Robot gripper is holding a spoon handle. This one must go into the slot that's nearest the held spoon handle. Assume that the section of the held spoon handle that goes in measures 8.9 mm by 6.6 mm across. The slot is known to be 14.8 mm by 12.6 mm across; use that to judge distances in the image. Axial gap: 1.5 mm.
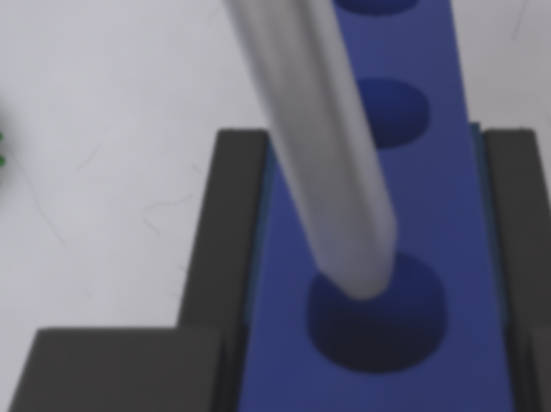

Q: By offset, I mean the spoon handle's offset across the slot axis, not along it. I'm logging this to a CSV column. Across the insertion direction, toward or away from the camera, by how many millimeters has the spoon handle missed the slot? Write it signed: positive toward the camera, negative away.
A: -2.0
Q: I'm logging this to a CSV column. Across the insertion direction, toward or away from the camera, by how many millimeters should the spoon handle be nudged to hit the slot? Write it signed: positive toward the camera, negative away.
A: 2.0
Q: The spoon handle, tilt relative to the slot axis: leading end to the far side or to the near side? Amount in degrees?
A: 8° to the near side
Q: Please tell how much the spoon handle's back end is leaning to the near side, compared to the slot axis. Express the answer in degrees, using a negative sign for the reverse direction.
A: -8
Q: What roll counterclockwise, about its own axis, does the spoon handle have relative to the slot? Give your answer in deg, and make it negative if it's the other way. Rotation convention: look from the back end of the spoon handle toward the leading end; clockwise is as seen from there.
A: -12
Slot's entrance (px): (376, 306)
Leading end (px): (369, 278)
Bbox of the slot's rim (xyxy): [305, 249, 448, 374]
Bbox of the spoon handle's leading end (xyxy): [346, 260, 391, 298]
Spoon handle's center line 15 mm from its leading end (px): (321, 136)
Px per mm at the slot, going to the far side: 8.5
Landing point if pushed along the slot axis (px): (369, 290)
